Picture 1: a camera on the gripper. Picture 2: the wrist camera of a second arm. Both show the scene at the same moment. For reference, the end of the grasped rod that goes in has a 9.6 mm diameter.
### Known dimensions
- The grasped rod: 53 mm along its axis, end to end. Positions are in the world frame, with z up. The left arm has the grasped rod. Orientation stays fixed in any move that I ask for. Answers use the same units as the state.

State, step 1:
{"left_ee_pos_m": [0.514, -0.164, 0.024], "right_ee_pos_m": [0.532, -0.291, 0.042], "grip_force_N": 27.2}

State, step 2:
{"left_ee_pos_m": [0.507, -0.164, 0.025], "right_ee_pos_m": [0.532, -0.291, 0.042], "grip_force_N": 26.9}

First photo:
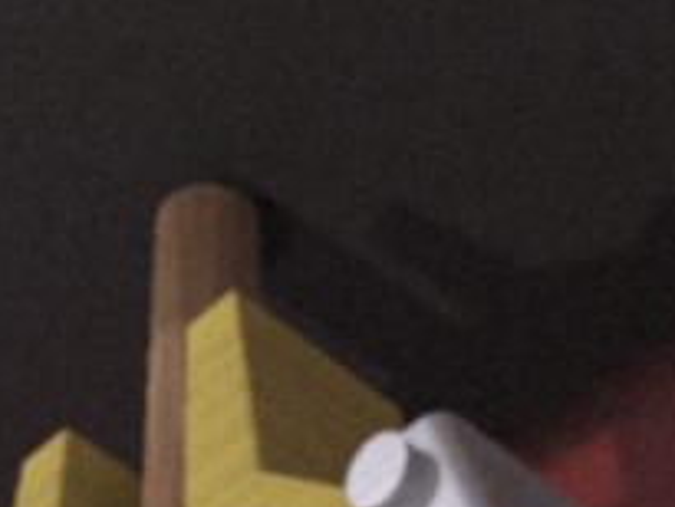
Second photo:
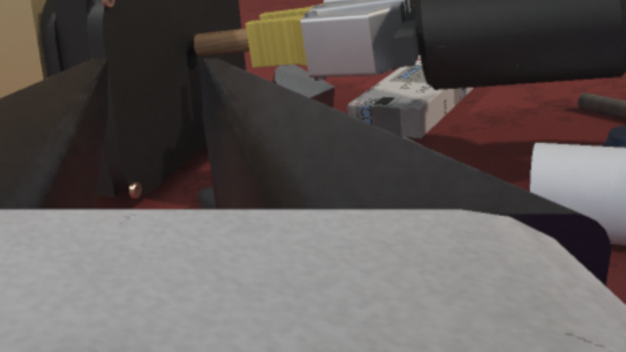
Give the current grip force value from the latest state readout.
26.9 N

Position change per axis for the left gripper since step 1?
[-0.007, 0.000, 0.001]
